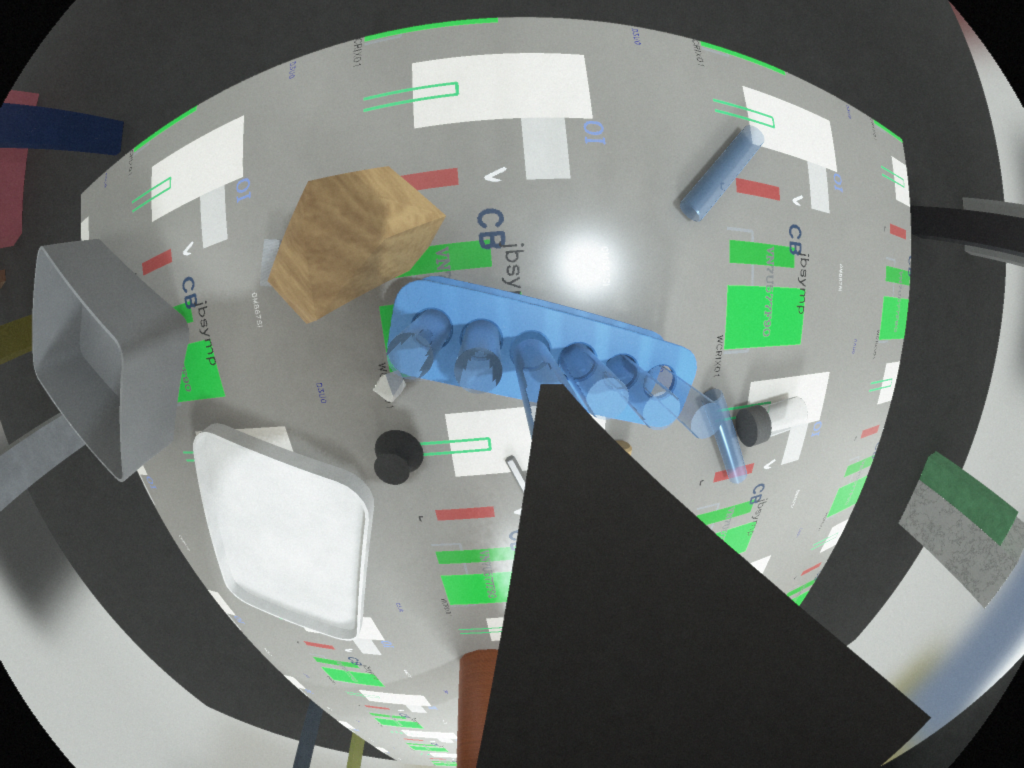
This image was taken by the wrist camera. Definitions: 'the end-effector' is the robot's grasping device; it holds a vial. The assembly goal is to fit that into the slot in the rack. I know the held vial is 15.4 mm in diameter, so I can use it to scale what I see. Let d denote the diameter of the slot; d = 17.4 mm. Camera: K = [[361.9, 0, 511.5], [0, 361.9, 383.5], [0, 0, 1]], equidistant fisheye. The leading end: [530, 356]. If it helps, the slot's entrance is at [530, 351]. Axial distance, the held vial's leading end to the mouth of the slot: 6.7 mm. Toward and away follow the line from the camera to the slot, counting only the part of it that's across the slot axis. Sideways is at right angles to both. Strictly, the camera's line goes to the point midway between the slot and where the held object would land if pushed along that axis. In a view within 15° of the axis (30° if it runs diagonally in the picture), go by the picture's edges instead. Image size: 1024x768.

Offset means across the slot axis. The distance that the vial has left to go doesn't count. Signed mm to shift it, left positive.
-0.8 mm
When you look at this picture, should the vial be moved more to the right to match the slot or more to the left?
right
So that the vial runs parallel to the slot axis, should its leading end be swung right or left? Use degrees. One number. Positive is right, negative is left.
0
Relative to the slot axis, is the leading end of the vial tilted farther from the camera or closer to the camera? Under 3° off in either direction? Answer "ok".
ok
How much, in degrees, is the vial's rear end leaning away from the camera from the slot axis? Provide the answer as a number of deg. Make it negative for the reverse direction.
0
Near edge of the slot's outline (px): [523, 333]
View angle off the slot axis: 16°
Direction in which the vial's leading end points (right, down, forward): [-0.06, -0.33, 0.94]
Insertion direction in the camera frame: [-0.06, -0.34, 0.94]
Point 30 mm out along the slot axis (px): [539, 371]
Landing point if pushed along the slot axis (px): [529, 352]
